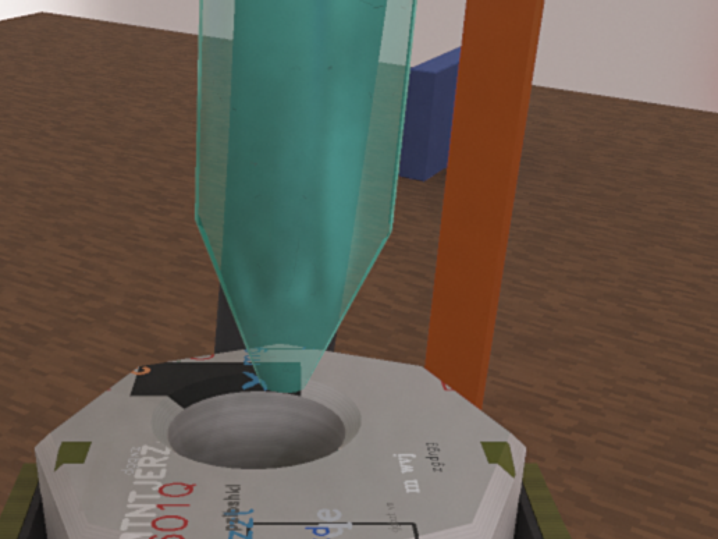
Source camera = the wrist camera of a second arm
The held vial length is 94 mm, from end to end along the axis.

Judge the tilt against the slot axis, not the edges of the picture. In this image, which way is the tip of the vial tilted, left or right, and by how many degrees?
Left, 3 degrees

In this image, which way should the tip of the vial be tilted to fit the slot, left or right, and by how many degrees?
Right, 3 degrees

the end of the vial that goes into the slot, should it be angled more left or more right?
right

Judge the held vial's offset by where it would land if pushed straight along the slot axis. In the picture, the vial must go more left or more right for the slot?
More left

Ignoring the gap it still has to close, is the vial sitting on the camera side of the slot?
Yes

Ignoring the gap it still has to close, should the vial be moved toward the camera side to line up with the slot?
No
